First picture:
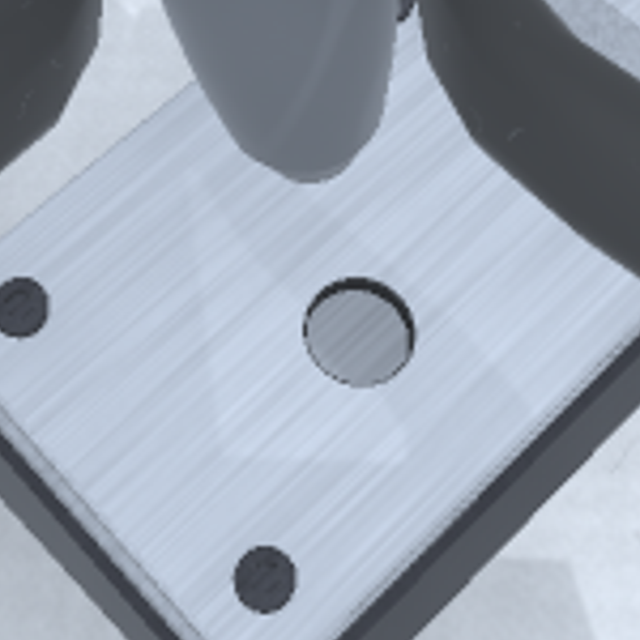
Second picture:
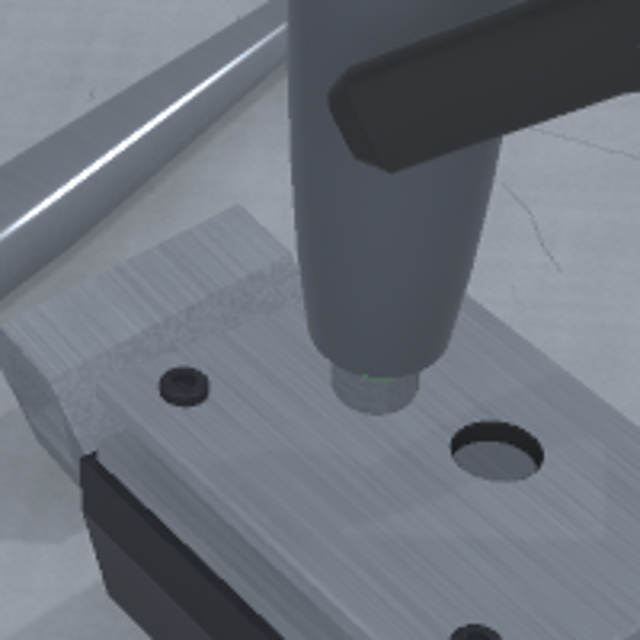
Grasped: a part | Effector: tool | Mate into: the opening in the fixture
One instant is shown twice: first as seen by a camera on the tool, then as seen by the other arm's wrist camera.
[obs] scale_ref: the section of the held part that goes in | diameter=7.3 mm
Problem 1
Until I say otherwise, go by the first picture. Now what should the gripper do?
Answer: Tilt the part's rear end 9.3 degrees right, pivoting on its tip. Move the part 6.9 mm right and 9.8 mm closer to the camera. Then push it straight in.
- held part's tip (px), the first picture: (311, 139)
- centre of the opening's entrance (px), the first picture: (359, 331)
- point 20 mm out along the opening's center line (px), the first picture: (392, 229)
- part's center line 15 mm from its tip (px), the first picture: (292, 43)
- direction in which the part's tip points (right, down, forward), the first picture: [0.12, 0.53, 0.84]
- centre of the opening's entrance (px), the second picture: (497, 451)
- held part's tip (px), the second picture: (374, 383)
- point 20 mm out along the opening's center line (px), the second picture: (527, 261)
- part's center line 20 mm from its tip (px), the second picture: (389, 201)
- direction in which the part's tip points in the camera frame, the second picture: [-0.13, 0.57, 0.81]
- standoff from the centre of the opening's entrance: 9.1 mm
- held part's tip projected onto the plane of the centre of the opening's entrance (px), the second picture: (366, 467)
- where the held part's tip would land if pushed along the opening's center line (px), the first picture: (301, 188)
